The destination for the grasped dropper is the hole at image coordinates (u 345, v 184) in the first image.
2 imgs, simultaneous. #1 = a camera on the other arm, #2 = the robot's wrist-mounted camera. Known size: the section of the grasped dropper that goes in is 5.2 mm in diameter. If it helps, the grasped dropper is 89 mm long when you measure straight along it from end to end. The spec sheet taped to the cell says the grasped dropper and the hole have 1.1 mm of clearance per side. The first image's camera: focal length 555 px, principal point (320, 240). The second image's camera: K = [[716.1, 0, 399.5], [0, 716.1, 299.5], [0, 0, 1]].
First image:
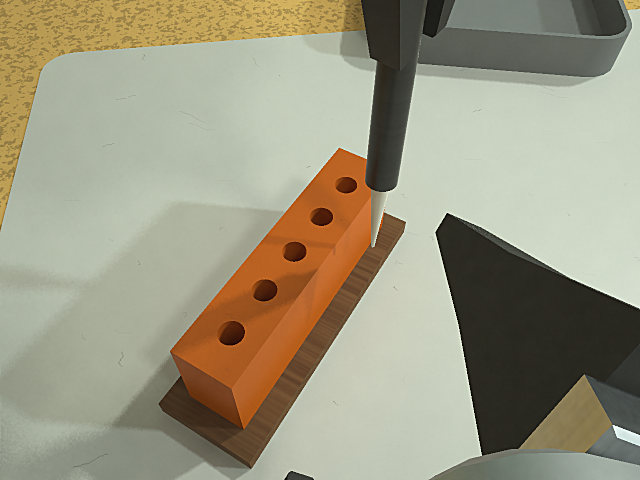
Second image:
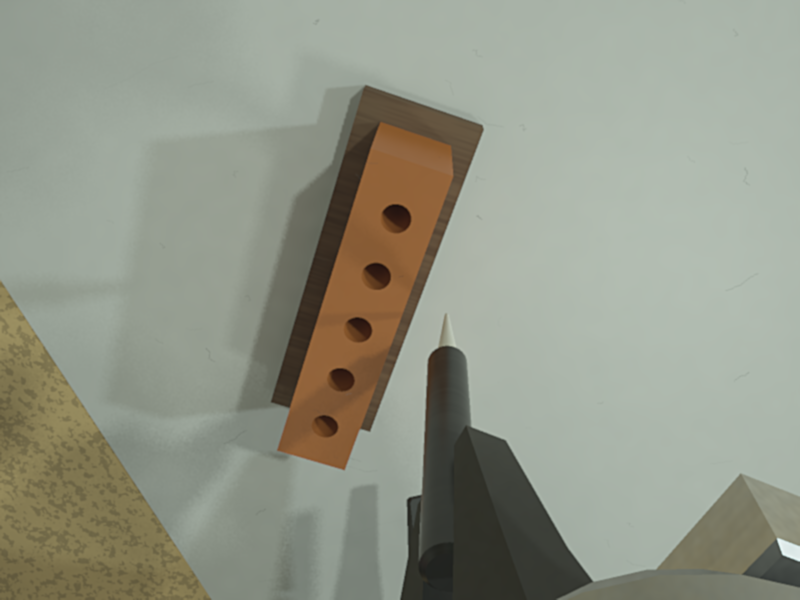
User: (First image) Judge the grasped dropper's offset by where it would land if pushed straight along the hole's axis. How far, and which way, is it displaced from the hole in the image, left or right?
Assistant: 10 mm right
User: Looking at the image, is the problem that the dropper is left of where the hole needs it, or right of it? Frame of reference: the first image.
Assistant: It's right of it.
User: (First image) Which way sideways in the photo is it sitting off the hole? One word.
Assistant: right
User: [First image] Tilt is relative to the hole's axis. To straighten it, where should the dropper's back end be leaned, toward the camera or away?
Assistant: It should be leaned toward the camera.
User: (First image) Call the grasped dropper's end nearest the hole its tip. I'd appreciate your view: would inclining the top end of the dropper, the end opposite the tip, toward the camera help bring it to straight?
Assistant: Yes
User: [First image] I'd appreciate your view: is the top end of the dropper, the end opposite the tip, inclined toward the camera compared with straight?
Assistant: No
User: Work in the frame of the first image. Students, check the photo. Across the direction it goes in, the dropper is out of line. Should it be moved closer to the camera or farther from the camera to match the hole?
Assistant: Farther
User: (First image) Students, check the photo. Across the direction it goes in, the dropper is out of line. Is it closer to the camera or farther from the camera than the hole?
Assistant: Closer
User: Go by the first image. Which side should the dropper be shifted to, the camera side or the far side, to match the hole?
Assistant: The far side, 26 mm.
